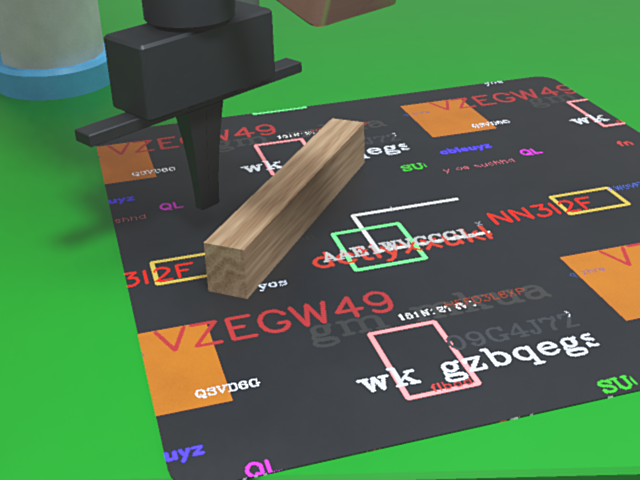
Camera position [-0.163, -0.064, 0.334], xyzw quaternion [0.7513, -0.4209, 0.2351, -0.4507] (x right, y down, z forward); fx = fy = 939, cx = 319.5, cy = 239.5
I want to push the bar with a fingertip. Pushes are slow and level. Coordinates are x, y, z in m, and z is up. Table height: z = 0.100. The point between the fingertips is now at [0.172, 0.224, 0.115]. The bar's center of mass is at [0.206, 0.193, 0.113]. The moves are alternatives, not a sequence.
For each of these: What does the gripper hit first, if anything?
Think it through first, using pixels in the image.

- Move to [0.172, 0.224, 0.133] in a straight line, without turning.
Path of the gripper's tip: [207, 206] to [205, 175]
Height above the table: 0.015 m to 0.033 m
Nothing is in the way.
Answer: Nothing

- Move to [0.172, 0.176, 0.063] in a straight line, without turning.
Path of the gripper's tip: [207, 206] to [290, 315]
Height above the table: 0.015 m to -0.037 m
After 0.022 m, a finger hits the table at [236, 240].
Answer: The table
